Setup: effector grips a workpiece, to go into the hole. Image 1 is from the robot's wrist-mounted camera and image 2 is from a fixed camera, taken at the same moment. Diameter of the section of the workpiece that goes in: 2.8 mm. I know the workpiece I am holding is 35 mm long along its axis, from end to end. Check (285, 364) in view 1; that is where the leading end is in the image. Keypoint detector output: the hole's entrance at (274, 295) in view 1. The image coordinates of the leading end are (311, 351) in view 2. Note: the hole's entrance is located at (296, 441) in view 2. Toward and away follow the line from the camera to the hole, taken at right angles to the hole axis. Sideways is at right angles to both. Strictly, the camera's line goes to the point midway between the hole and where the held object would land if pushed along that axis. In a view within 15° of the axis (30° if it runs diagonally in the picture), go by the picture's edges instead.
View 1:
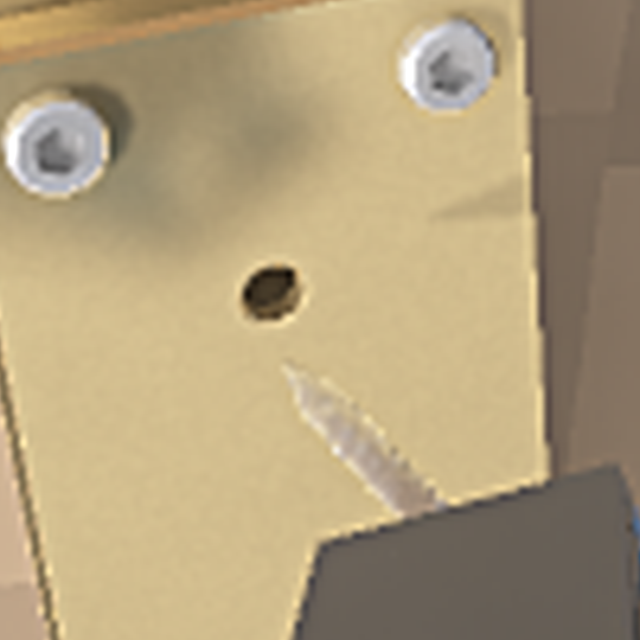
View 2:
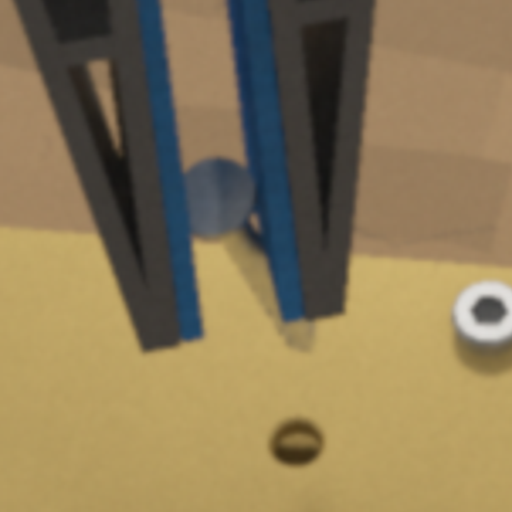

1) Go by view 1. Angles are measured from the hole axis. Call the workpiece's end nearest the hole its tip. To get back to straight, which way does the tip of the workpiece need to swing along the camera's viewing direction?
Away from the camera
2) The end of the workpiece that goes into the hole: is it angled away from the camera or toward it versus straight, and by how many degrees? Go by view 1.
Toward the camera, 12°
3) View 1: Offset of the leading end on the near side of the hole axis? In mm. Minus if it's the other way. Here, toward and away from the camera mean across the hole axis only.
1.9
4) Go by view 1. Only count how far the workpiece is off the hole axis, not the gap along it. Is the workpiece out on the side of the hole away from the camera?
No
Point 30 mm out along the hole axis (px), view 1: (416, 544)
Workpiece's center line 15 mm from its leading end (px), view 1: (414, 502)
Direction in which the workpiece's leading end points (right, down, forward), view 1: [-0.56, -0.54, 0.63]
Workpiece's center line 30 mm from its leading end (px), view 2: (227, 218)
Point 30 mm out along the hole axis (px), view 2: (282, 235)
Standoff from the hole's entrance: 10.6 mm
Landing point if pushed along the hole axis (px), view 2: (315, 421)
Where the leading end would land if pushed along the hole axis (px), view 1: (242, 286)
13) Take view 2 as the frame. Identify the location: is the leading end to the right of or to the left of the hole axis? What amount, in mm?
Right, 1.6 mm
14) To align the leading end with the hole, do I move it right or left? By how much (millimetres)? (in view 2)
Left, 1.6 mm
